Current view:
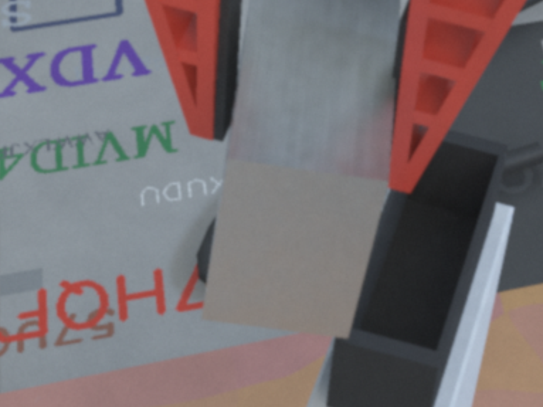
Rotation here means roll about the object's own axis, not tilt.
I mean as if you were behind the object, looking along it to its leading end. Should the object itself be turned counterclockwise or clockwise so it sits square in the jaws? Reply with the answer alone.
clockwise

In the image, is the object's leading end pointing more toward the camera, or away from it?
away

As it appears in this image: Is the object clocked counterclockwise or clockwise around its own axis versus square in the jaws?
counterclockwise
